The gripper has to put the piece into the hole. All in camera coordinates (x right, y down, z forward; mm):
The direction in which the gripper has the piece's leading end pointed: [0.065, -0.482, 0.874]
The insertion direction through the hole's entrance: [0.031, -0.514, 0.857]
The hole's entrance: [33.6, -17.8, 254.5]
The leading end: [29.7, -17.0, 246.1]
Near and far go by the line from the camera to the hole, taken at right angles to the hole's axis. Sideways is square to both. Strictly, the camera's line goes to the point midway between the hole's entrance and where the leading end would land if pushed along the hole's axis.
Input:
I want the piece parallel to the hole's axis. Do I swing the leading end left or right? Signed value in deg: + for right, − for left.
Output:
-1
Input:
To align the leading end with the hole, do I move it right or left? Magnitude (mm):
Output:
Right, 3 mm
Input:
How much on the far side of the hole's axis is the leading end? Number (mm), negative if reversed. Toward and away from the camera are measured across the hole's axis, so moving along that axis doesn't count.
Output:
-4
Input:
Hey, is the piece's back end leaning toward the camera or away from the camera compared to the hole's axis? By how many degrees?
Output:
Toward, 2°
